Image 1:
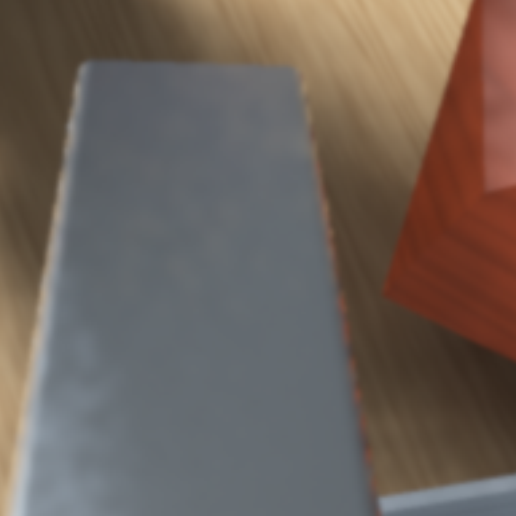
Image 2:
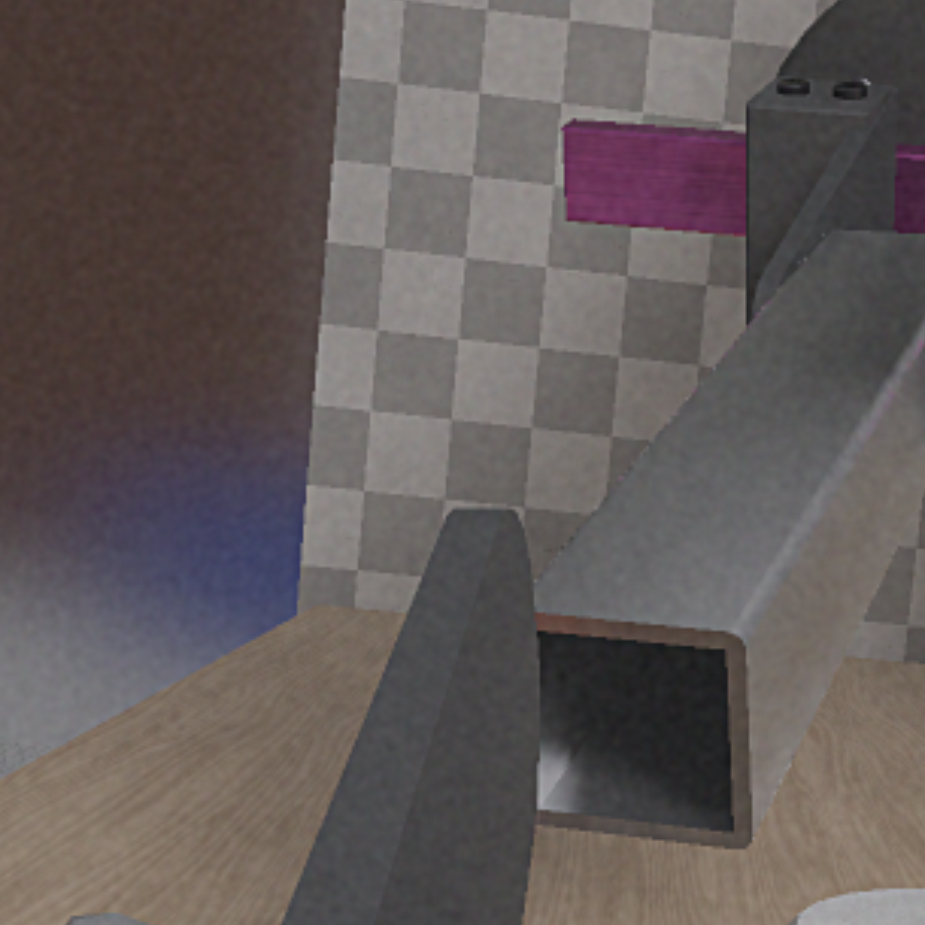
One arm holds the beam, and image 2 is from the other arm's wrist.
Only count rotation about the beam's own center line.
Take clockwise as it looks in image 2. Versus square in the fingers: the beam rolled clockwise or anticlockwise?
anticlockwise
